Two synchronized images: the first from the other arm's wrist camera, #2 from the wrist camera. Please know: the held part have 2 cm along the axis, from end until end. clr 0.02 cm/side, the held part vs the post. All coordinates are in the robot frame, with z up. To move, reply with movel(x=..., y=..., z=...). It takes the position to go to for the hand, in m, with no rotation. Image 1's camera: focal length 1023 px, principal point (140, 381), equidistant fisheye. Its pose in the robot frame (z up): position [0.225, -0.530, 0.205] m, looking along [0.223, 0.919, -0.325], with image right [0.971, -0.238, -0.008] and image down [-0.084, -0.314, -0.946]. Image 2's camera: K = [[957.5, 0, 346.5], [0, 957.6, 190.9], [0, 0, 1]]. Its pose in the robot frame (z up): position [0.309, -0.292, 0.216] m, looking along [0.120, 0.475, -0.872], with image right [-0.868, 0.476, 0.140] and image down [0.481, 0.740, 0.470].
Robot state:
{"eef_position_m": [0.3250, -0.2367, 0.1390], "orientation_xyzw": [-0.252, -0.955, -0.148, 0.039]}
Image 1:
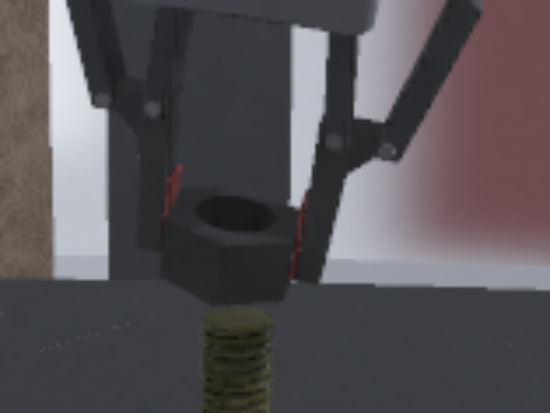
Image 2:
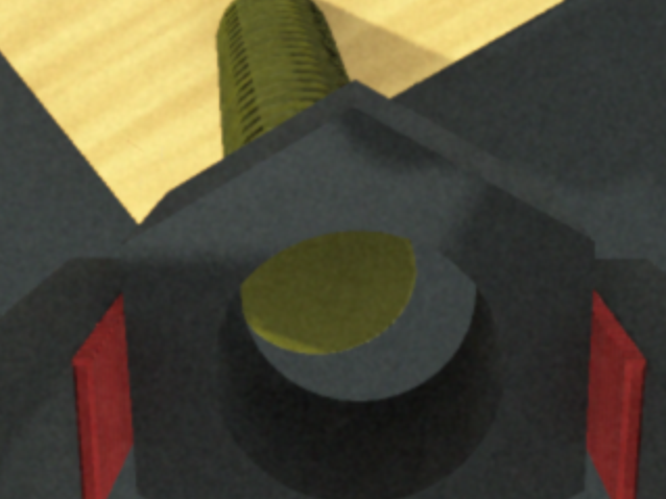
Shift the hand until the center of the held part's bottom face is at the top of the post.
movel(x=0.3310, y=-0.2286, z=0.1220)
